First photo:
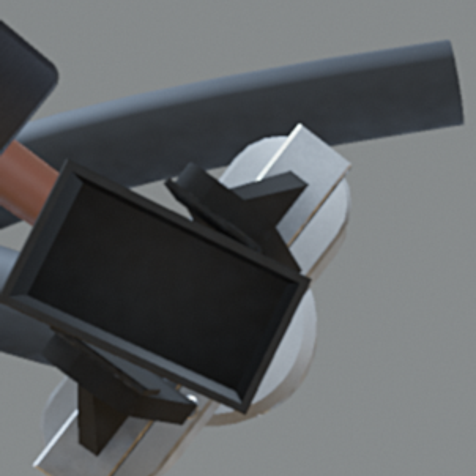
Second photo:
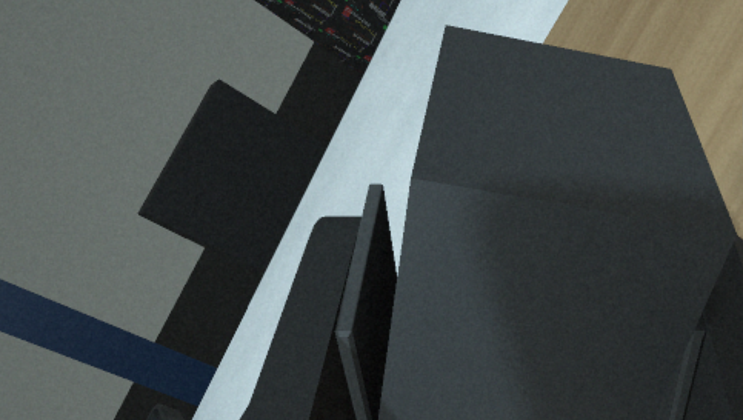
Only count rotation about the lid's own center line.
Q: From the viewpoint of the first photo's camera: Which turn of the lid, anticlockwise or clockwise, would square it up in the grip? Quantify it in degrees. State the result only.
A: Clockwise, 11.4°

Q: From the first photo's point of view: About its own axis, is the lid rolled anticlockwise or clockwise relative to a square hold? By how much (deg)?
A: Anticlockwise, 11.4°
